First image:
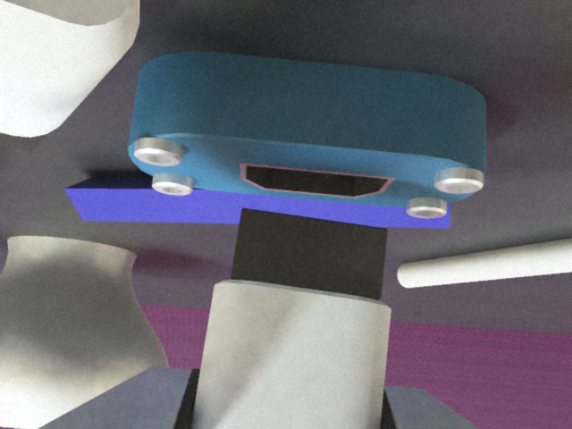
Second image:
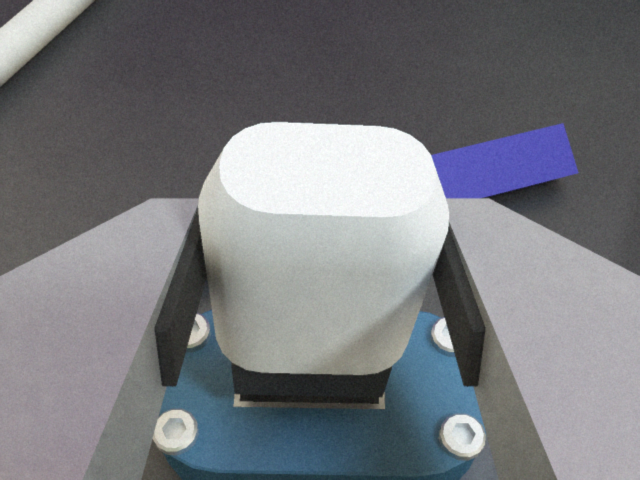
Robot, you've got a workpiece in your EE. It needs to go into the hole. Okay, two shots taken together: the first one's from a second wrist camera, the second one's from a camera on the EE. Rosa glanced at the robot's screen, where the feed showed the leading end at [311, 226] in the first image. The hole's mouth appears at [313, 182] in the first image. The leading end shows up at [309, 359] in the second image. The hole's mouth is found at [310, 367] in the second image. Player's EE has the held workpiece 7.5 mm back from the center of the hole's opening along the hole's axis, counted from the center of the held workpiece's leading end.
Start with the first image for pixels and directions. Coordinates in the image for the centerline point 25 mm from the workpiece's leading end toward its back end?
[289, 400]
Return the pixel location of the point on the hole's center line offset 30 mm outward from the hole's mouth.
[298, 382]
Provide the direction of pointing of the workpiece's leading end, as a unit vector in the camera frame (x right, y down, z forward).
[0.14, -0.96, 0.25]
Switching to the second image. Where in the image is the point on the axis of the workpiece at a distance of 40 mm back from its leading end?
[326, 184]
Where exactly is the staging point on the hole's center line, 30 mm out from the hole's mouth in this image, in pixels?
[307, 256]
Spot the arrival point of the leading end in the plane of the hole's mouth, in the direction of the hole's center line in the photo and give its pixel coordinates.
[309, 381]
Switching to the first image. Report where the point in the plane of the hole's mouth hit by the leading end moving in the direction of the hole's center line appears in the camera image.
[315, 178]
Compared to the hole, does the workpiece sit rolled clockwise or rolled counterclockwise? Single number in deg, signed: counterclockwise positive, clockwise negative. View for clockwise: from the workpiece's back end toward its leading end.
1
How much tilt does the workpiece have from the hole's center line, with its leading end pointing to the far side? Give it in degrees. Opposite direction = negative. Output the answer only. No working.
2
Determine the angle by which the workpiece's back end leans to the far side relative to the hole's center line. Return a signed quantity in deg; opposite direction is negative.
-2
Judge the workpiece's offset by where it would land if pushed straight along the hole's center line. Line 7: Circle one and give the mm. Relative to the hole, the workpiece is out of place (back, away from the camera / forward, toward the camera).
Forward, toward the camera, 2.4 mm
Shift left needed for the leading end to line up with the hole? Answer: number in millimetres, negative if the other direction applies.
0.2
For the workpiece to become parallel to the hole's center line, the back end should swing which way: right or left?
right
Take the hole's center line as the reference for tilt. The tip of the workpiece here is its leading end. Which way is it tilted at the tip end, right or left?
right
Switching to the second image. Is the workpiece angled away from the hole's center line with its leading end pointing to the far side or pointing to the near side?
far side
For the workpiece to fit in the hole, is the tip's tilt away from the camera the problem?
Yes
